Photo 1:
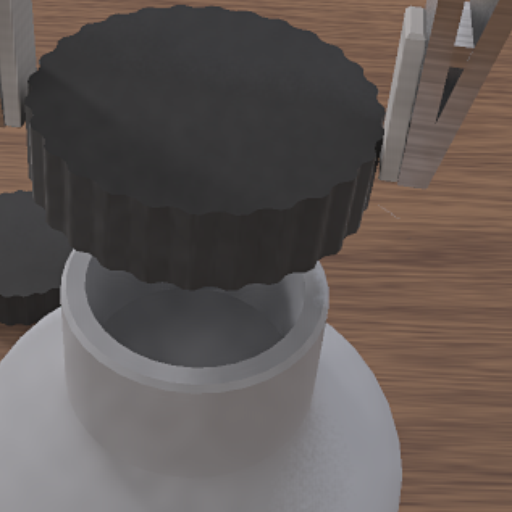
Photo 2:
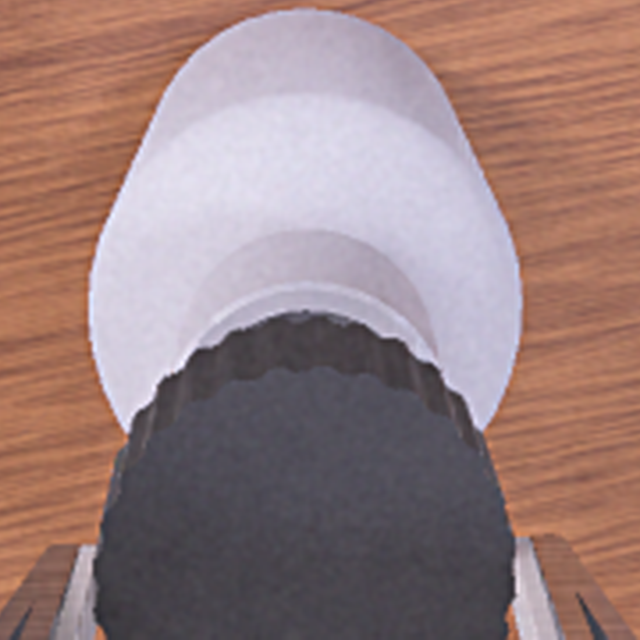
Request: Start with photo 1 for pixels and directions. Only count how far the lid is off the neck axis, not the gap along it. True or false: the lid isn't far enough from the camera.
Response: False
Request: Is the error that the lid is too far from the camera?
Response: Yes
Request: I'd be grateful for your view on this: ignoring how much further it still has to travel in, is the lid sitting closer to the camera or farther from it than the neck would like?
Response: farther
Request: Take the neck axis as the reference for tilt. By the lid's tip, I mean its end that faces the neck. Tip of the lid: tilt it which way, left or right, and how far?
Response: 1.5° to the right
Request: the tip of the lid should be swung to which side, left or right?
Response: right
